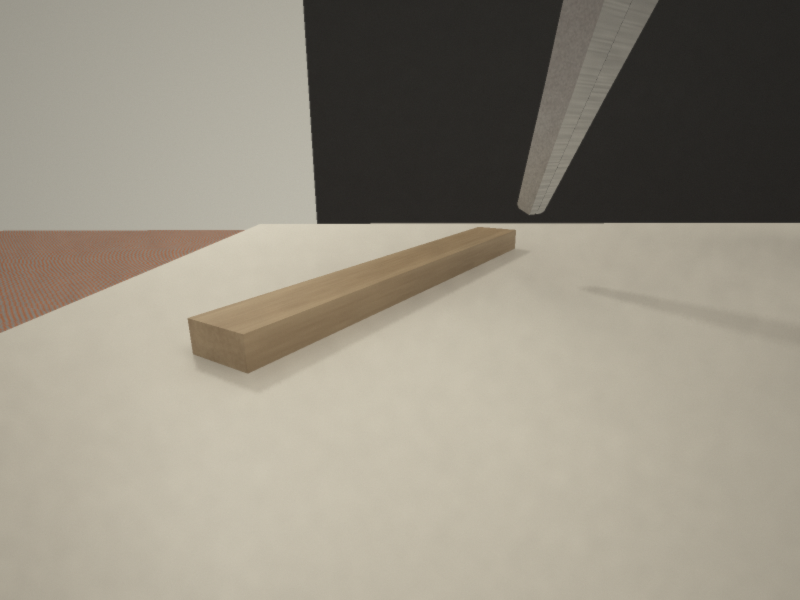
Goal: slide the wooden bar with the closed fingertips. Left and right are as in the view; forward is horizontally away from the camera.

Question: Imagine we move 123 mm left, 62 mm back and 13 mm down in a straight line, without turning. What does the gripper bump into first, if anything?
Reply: Nothing
